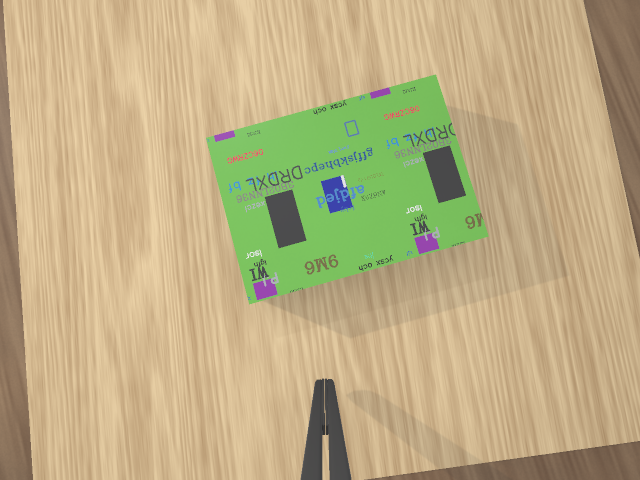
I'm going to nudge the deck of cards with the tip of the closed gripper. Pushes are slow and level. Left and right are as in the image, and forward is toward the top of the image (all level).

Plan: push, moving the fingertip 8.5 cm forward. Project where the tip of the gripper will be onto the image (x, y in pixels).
(323, 174)

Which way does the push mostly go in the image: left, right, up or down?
up

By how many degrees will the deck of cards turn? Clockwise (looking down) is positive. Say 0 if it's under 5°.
22
